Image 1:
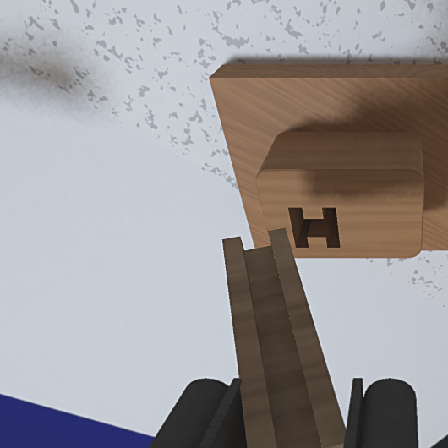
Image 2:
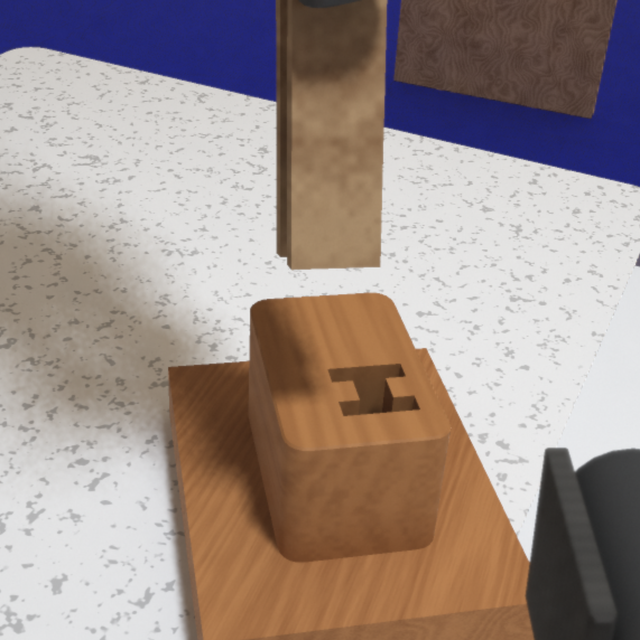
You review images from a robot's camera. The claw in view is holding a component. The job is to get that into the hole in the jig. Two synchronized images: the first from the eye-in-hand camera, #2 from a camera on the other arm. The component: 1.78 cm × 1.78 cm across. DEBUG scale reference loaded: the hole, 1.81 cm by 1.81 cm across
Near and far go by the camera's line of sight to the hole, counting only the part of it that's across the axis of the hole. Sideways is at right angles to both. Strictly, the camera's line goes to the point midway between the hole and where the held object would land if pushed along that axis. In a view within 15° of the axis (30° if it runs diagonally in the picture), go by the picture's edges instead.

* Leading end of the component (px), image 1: (260,258)
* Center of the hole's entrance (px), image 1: (315,228)
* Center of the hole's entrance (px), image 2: (372,388)
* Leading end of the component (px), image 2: (326,259)
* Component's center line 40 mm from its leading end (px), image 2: (329,56)
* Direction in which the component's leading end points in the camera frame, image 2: [-0.01, 0.97, 0.25]
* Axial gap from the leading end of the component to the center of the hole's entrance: 41.1 mm
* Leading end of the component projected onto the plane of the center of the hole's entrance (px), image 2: (316,417)
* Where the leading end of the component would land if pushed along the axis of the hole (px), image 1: (285,192)
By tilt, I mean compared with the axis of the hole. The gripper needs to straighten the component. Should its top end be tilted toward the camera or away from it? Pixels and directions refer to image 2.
toward
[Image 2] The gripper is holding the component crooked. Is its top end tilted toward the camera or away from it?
away
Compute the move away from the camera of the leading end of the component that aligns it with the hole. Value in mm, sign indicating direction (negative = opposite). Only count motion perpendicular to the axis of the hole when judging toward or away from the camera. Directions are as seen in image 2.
12.4
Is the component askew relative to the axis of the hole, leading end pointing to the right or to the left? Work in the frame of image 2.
Right
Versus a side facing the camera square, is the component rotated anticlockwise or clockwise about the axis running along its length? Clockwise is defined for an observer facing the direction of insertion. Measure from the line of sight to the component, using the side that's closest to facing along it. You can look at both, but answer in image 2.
Anticlockwise
